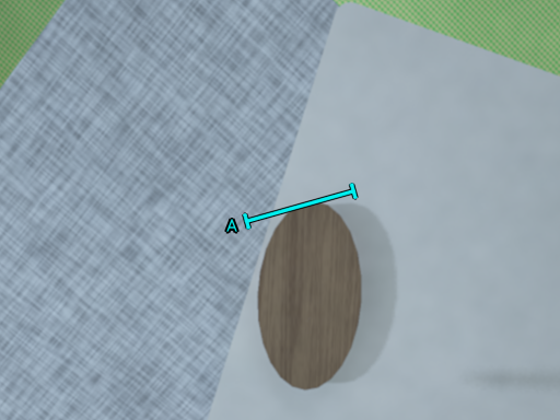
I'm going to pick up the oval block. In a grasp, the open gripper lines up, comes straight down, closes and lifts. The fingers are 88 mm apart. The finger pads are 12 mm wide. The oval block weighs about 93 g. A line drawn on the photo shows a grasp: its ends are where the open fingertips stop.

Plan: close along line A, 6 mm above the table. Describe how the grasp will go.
It slips out as the fingers close.
